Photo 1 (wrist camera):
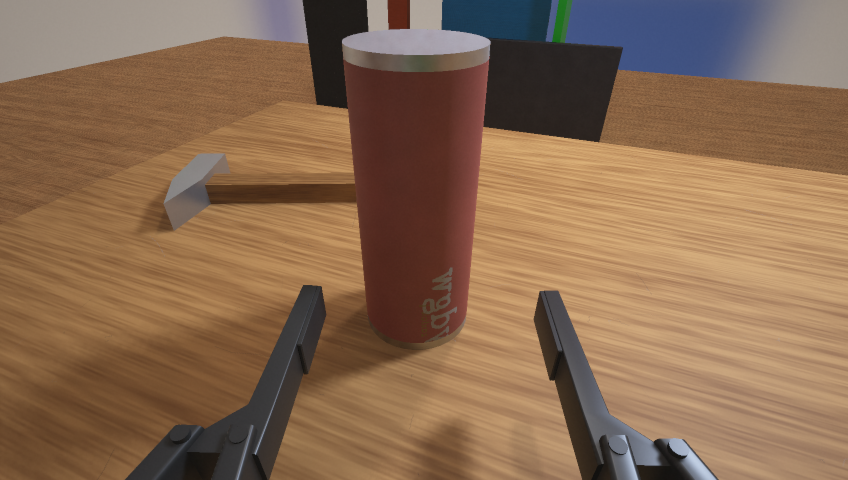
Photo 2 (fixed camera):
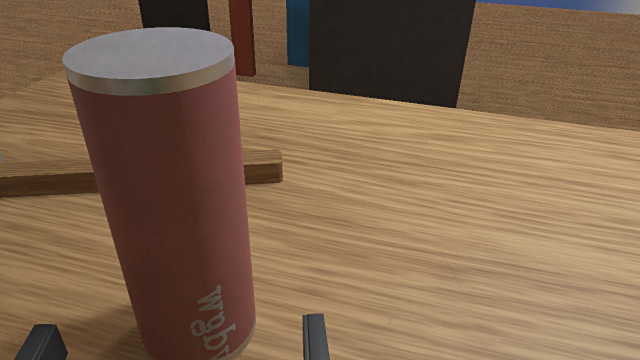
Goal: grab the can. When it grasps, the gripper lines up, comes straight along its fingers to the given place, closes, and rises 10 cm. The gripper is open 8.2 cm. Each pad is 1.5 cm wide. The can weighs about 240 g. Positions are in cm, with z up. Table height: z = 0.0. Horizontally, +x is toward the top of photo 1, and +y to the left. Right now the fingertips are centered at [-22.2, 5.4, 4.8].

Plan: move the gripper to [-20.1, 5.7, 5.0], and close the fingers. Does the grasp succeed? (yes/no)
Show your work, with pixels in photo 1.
Open fingertips: [326, 263] and [519, 267]
Their height above the table: 5.0 cm
Way in: clear.
The fingers overlap it by 0.3 cm from their tips.
They only catch its edge, so the first finger pushes it aside.
Answer: no
